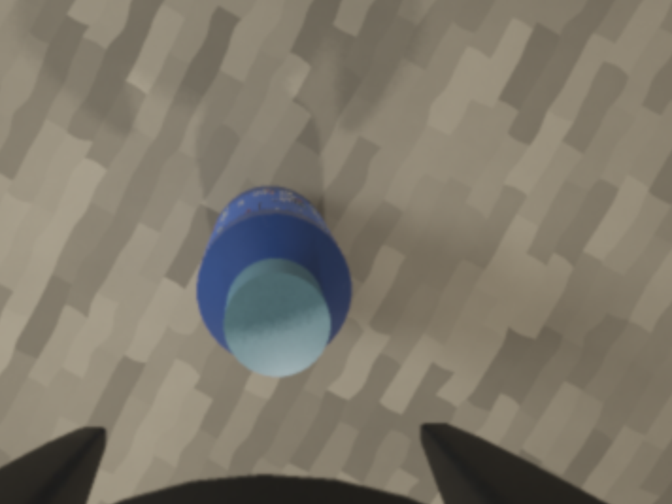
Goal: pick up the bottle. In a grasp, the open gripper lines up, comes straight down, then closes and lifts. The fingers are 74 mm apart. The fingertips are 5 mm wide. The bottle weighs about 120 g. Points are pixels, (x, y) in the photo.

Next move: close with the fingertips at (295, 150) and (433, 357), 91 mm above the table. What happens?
The fingers miss it, and close on air.
